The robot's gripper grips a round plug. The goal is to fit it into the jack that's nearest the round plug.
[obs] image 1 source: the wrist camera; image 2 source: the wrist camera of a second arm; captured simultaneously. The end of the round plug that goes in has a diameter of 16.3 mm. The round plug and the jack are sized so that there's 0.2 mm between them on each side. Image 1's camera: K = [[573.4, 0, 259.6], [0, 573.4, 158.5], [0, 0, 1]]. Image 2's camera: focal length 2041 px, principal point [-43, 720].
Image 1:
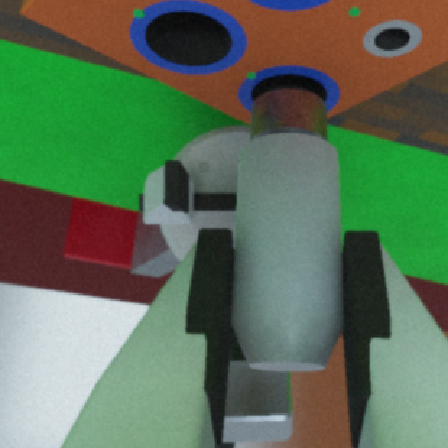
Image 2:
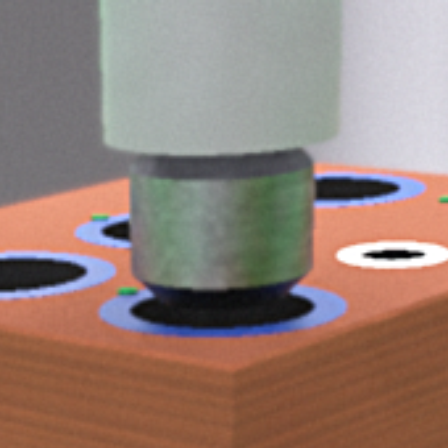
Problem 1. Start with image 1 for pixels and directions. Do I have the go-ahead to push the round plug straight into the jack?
Yes. It's lined up and straight, so push it straight in.
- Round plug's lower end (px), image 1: [288, 100]
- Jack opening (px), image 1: [288, 95]
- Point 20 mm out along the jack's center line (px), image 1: [288, 178]
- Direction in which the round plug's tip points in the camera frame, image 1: [0.03, -0.89, 0.45]
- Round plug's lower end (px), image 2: [221, 295]
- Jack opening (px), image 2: [222, 308]
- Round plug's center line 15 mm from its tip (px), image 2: [221, 124]
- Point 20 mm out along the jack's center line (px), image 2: [222, 78]
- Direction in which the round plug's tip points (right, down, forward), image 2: [0.05, 0.91, 0.41]
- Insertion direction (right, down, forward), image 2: [0.05, 0.91, 0.41]
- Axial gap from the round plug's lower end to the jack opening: 1.2 mm
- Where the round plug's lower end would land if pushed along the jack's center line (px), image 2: [221, 308]
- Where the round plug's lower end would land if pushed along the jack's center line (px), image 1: [288, 95]
